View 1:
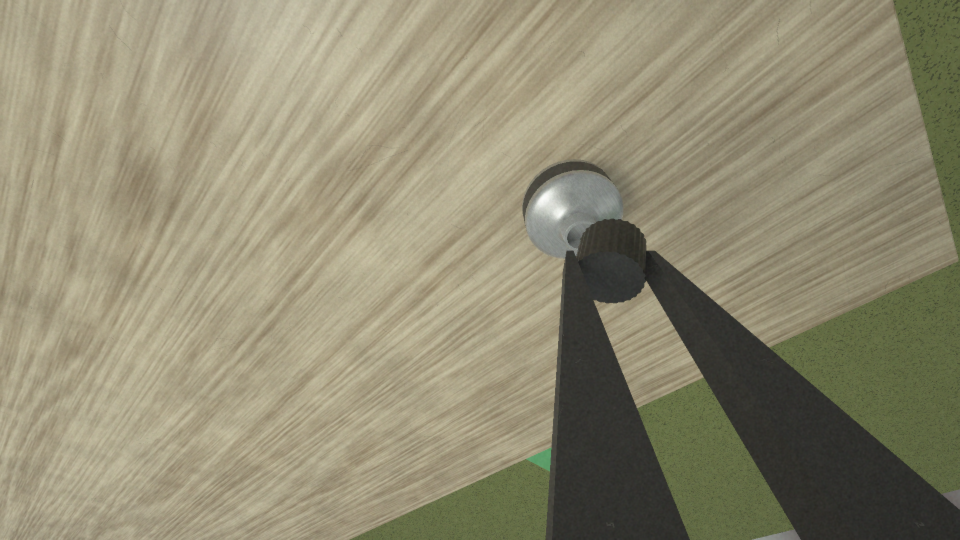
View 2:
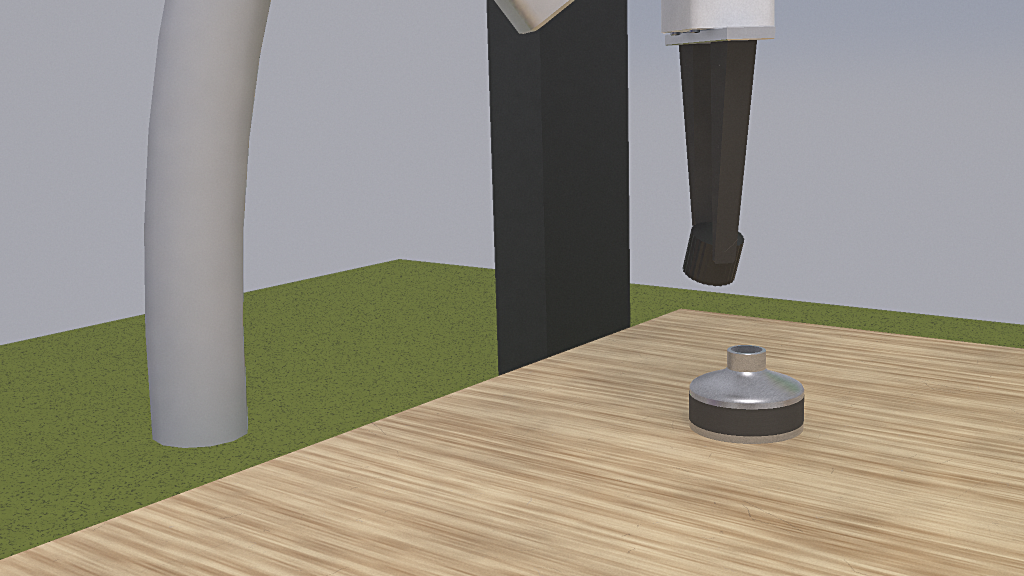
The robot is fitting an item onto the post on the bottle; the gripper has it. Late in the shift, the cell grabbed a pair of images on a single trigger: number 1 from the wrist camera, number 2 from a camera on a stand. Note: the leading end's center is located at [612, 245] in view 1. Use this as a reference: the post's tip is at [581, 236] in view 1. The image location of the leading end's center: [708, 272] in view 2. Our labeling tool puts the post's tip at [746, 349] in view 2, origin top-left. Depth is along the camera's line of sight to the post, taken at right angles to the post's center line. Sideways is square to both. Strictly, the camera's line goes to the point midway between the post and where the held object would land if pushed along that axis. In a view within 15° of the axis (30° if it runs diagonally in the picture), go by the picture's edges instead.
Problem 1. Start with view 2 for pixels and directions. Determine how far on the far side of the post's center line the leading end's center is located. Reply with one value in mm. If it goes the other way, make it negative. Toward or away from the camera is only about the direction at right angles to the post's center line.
-6
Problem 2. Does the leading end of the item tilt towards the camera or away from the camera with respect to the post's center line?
away
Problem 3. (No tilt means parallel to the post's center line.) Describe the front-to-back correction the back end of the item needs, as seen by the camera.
Leaning away from the camera
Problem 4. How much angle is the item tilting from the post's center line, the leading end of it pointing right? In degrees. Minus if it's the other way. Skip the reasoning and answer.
-12
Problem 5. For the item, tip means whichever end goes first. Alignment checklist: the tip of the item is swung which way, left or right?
left
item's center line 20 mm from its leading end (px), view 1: [608, 274]
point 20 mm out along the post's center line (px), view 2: [746, 312]
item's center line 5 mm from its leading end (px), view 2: [710, 264]
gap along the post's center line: 42 mm
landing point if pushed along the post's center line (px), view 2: [708, 351]
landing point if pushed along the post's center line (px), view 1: [588, 202]
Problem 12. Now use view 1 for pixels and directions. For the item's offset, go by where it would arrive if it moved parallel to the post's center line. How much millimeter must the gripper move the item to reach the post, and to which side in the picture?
11 mm to the left
